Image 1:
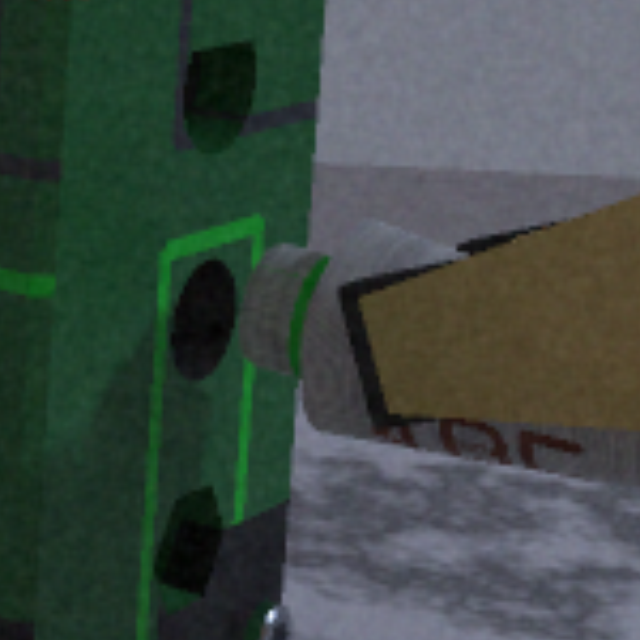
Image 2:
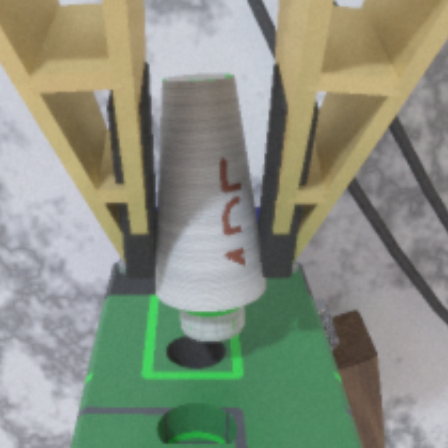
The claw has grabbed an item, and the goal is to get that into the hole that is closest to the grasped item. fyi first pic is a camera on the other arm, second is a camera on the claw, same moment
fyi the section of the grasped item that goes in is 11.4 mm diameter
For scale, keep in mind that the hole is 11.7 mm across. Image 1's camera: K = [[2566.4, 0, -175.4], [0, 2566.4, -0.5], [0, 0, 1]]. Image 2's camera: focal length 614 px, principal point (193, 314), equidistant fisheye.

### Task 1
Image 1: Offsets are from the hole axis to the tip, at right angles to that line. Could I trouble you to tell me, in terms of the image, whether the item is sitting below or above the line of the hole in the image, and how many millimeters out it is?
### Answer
Above, 2.8 mm
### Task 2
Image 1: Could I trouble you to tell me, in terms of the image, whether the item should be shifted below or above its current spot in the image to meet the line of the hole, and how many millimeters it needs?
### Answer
Below, 2.8 mm
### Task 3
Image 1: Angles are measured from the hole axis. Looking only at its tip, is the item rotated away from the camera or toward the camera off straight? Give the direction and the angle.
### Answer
Toward the camera, 4°
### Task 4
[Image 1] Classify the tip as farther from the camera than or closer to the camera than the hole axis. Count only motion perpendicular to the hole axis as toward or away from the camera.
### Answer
closer
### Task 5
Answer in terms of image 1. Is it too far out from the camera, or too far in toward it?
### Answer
Too far in toward the camera, 4.0 mm.
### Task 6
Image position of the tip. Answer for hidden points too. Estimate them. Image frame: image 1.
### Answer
(266, 303)
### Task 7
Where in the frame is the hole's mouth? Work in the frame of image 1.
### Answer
(204, 320)
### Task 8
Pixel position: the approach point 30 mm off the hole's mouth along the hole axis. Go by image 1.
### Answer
(505, 391)
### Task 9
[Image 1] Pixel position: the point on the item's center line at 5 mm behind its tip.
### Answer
(317, 317)
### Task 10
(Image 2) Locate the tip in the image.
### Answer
(212, 326)
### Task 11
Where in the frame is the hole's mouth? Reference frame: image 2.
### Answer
(196, 351)
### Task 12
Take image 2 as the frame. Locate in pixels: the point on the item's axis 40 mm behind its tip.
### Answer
(199, 102)
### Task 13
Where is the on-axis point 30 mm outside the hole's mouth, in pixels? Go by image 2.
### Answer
(196, 204)
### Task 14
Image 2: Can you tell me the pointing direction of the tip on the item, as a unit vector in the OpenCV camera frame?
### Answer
[0.06, 0.88, 0.46]
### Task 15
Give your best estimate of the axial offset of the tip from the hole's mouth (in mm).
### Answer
8.0 mm
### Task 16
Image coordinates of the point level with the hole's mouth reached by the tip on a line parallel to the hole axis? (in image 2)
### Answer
(212, 362)
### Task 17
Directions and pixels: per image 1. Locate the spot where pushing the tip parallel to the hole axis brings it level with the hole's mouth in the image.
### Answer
(190, 286)
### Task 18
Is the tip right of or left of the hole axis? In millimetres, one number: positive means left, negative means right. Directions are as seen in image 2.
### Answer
-3.1
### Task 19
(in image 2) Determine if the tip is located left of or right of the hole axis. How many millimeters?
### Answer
right, 3.1 mm
